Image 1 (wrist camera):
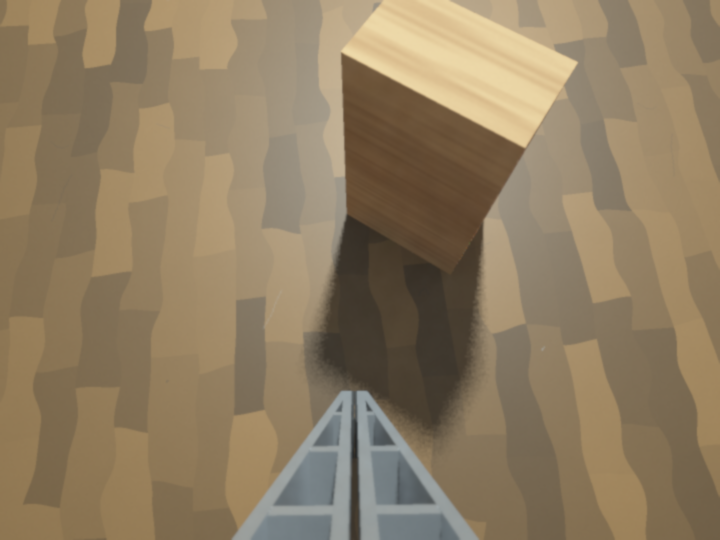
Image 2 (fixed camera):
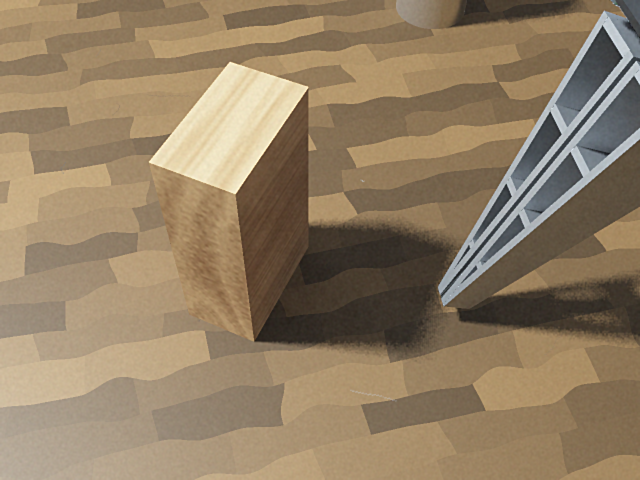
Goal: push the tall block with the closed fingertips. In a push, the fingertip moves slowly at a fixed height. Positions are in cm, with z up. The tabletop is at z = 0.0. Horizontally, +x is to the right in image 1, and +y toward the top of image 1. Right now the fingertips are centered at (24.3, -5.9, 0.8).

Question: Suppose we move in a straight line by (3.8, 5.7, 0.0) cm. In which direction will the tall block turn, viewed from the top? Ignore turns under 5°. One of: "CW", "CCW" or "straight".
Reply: CCW

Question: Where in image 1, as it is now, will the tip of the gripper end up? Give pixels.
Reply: (456, 247)

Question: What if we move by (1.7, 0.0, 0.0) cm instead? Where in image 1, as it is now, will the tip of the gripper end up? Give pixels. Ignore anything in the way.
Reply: (405, 408)

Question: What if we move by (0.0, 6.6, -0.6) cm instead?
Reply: (354, 231)

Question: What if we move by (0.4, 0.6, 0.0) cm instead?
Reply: (366, 389)
